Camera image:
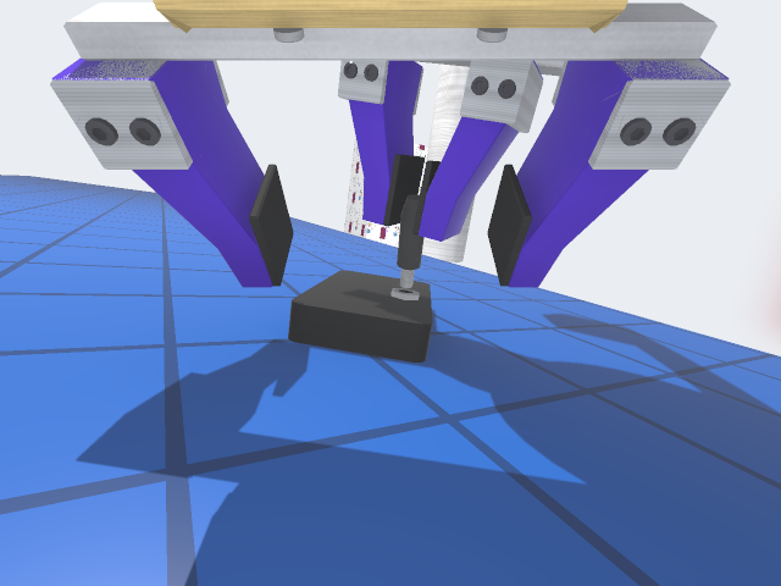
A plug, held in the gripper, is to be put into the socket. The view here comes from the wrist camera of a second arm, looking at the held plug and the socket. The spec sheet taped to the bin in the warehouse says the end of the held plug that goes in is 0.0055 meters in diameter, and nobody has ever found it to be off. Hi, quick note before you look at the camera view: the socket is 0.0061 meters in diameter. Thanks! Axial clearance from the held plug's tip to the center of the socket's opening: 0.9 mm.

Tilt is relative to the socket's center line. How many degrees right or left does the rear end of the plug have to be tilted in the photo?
2° right.
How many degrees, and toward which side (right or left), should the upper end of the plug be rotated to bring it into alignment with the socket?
2° to the right
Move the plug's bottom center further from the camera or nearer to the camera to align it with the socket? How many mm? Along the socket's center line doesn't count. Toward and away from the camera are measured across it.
Hard to tell from this view: probably between 10.0 mm nearer and 2.0 mm further. I'd look again from closer, or from another side.
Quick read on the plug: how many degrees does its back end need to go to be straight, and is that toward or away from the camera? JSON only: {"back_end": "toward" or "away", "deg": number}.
{"back_end": "away", "deg": 22}
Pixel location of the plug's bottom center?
(406, 286)
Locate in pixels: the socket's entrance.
(405, 291)
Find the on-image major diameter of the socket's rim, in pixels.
15
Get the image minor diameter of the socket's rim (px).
3
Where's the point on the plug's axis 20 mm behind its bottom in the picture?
(410, 244)
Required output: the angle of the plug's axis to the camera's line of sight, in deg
58
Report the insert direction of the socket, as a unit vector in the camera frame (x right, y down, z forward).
[-0.14, 0.97, 0.20]
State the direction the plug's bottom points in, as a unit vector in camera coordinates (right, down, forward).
[-0.07, 0.83, 0.55]
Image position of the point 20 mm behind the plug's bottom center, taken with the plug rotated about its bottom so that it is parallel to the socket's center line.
(413, 240)
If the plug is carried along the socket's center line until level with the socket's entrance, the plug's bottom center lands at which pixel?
(405, 288)
